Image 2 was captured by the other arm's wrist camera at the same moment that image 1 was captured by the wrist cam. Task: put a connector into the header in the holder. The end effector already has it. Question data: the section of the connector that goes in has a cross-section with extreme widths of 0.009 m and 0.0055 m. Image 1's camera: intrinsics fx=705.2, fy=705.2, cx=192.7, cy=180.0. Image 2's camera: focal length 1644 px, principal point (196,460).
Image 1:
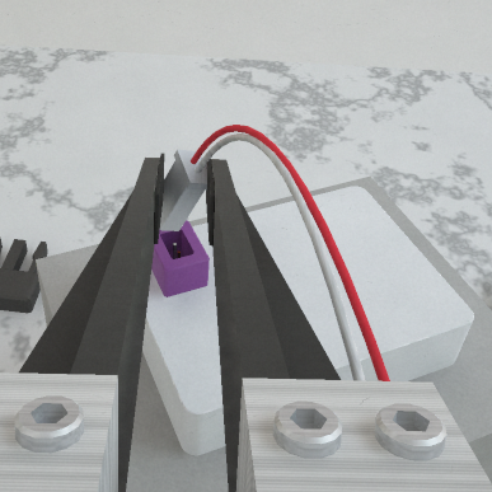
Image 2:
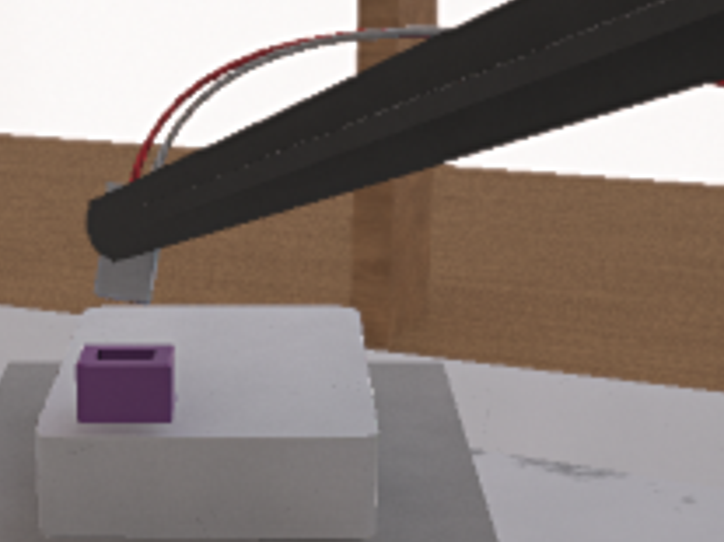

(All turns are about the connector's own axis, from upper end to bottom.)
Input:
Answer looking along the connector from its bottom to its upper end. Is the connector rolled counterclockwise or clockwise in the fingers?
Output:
clockwise

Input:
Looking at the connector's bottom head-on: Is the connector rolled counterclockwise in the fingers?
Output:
no

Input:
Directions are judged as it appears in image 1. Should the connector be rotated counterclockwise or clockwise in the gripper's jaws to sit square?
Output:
clockwise
